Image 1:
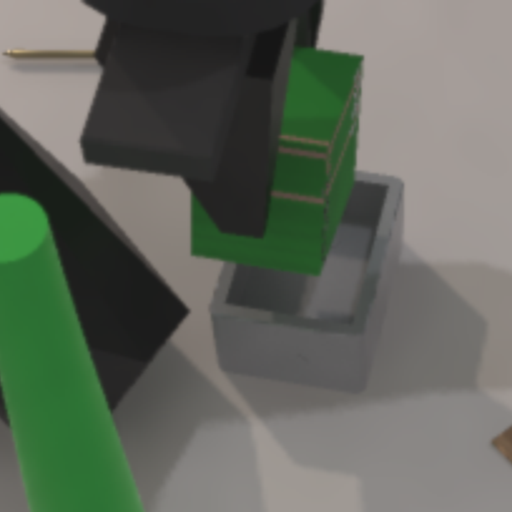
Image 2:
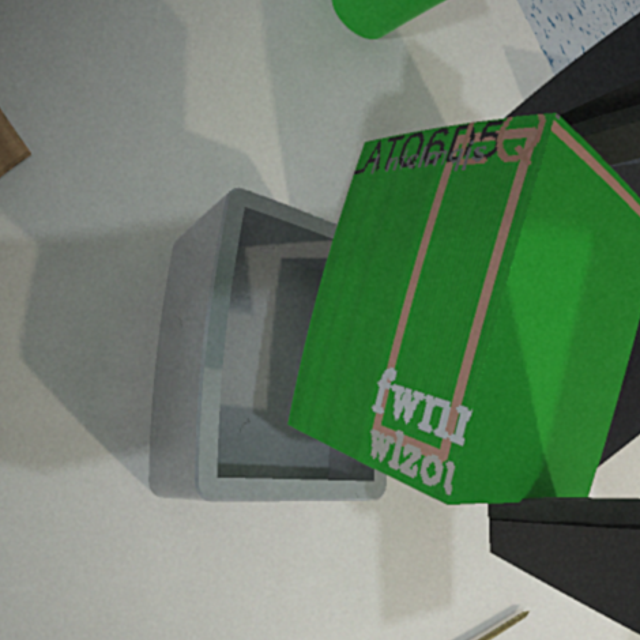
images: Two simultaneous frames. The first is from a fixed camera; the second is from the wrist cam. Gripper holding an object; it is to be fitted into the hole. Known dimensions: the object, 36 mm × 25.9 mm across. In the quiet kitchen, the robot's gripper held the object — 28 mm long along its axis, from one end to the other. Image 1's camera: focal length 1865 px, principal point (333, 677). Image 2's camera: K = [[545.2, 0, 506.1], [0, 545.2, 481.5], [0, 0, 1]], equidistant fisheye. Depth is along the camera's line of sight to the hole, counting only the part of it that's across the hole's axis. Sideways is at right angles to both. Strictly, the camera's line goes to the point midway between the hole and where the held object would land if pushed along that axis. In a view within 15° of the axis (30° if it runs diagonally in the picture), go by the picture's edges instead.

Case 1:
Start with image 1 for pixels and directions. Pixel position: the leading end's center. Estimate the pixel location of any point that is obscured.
(275, 217)
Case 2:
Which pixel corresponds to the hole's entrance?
(308, 243)
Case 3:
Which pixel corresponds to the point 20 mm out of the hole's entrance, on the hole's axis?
(304, 178)
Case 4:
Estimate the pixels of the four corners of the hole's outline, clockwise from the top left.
(266, 166), (389, 185), (352, 324), (224, 303)
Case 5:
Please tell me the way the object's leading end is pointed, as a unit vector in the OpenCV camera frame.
[-0.06, 0.69, 0.72]
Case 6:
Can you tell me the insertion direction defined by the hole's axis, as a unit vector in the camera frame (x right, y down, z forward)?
[0.03, 0.44, 0.90]
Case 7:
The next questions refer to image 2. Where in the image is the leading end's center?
(400, 302)
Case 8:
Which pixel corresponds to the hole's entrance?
(308, 349)
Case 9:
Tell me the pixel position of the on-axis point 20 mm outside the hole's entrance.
(406, 321)
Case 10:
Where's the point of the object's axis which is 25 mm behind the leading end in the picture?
(554, 329)
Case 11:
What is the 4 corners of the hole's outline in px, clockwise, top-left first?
(244, 206), (384, 259), (374, 481), (217, 477)
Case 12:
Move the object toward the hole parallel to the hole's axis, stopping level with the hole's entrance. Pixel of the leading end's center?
(338, 322)
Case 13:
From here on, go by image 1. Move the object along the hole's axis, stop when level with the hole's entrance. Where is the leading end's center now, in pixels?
(278, 259)
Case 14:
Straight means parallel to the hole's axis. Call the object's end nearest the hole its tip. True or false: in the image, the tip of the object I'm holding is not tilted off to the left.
False
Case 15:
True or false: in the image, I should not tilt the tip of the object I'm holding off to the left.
True
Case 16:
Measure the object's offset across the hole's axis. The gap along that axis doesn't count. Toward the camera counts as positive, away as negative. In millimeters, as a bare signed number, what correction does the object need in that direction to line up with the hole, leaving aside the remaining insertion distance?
-4
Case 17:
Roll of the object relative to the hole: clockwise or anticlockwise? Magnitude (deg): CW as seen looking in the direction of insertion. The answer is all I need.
anticlockwise, 1.0°
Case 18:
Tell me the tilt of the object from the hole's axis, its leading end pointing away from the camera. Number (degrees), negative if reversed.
-17.7
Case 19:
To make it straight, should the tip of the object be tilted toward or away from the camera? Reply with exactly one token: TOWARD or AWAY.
AWAY
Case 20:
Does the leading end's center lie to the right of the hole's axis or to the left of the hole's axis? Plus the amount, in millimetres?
left, 6 mm
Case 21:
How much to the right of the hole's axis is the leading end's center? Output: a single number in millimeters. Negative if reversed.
-6
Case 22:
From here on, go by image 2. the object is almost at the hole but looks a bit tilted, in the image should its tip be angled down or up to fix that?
its tip should be angled down.
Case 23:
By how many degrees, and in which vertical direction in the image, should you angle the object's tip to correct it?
16.4° down
